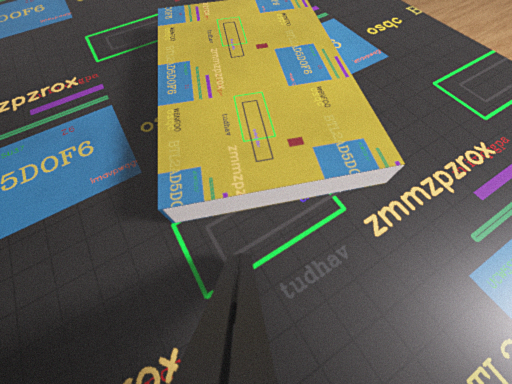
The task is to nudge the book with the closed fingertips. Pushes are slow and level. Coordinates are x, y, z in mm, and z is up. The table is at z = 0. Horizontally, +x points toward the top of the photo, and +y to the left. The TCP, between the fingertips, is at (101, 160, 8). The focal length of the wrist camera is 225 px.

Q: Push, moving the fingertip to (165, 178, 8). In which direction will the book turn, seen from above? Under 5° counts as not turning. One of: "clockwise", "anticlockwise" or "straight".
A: clockwise
